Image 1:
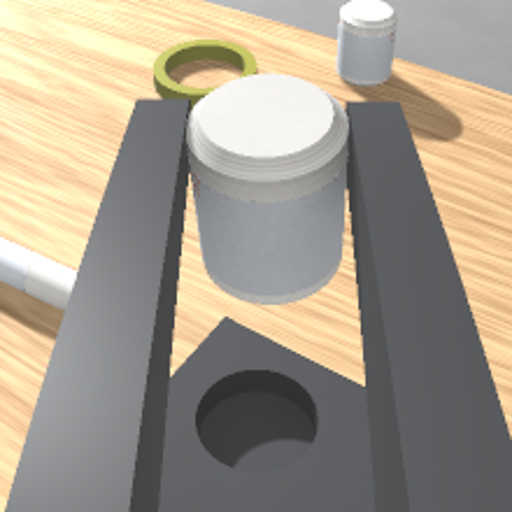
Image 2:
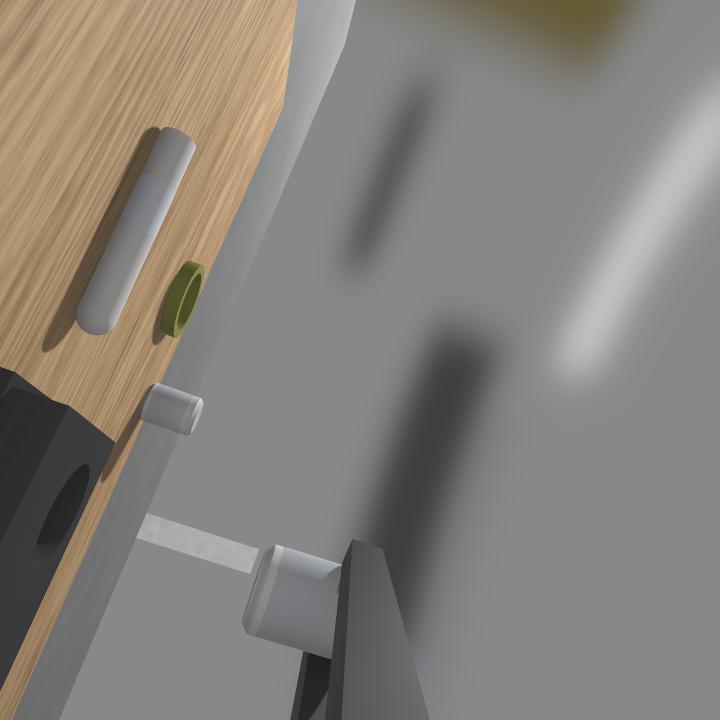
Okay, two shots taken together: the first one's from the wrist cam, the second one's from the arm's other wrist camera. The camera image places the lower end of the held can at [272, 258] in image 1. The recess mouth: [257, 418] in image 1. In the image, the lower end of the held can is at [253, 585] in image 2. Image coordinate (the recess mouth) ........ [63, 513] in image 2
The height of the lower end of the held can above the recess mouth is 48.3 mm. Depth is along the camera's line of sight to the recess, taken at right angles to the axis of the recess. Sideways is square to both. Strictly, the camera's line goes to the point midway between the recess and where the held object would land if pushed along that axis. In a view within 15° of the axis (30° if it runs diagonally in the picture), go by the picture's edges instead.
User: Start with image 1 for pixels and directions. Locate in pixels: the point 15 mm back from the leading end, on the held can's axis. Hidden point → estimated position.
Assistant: [269, 187]
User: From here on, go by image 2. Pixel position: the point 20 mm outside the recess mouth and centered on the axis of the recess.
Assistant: [145, 540]
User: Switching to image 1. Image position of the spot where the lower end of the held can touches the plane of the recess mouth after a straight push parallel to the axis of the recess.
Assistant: [268, 423]
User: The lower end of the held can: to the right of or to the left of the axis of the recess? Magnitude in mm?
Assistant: Right, 2.2 mm
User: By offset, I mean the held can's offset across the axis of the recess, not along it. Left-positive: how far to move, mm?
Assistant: 2.2 mm
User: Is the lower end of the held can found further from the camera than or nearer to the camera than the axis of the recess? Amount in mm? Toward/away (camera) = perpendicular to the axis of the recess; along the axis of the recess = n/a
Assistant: Nearer, 1.0 mm
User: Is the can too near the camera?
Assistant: Yes
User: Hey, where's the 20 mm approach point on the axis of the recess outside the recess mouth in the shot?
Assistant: [257, 361]
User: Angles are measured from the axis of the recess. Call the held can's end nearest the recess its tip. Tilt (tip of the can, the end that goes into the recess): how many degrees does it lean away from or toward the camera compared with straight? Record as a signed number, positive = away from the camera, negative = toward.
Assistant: 3°
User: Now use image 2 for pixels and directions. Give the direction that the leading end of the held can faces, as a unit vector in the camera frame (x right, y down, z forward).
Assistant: [-0.94, -0.32, -0.07]
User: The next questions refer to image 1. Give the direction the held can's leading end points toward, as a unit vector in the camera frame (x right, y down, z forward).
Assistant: [0.04, 0.75, 0.66]
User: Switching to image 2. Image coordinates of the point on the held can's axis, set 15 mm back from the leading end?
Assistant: [311, 602]
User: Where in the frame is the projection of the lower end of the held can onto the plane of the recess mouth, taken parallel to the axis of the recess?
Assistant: [59, 524]
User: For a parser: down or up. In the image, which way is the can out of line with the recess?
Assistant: down
